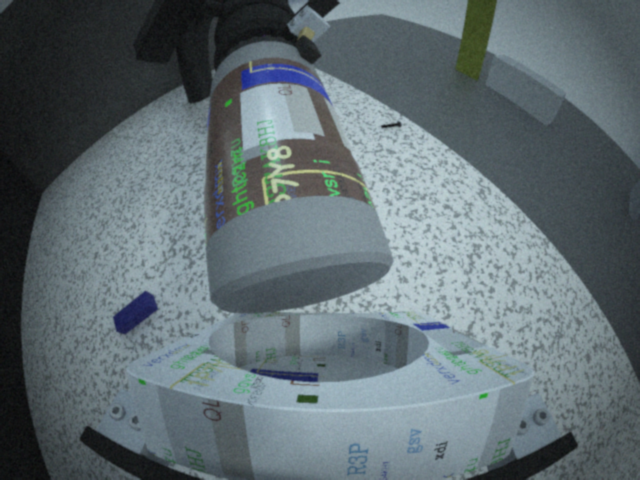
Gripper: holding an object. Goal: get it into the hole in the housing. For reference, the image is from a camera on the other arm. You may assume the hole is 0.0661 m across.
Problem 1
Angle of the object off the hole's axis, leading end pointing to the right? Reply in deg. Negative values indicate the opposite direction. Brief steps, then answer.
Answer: Leading end at [305, 294]
50 mm back along its center line: [280, 174]
If it were straight, that would be at [307, 152]
The difference has a component of 29.8 px to the left
At about 2.57 px/mm, that's 29.8 / 2.57 = 11.6 mm
Its tail end leans asin(11.6 / 50) = 13° that way, so its leading end points to the right
Answer: 13

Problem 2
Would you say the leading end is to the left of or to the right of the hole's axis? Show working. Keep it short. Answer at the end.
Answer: Leading end at [305, 294], hole at [318, 335]
Gap along the axis ≈ 12.1 mm
Pushed straight in, it lands at [305, 329]
Its miss has a component of 13.4 px to the left
Scale that way ≈ 3.1 px/mm
Offset = 13.4 / 3.1 = 4.3 mm
Answer: Left

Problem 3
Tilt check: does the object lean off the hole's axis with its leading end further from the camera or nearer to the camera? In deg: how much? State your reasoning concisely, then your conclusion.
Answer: If it were straight, the object would be seen about 83° from end-on
It's seen about 100° from end-on
Its tail end leans 100 - 83 = 17° further from the camera, so its leading end points nearer to the camera
Answer: Nearer, 17°

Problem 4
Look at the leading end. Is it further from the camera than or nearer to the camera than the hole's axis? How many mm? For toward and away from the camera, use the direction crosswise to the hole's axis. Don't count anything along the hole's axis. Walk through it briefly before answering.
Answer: Leading end at [305, 294], hole at [318, 335]
Gap along the axis ≈ 12.1 mm
Pushed straight in, it lands at [305, 329]
Its miss has a component of 6.1 px further from the camera
Scale that way ≈ 0.79 px/mm
Offset = 6.1 / 0.79 = 7.7 mm
Answer: Further, 7.7 mm

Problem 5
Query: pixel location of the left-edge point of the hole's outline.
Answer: [216, 330]

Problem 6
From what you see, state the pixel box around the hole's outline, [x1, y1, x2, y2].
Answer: [208, 315, 428, 381]

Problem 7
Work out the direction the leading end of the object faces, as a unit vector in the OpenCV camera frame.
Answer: [0.24, 0.90, -0.37]

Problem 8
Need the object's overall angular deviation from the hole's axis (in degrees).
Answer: 21°
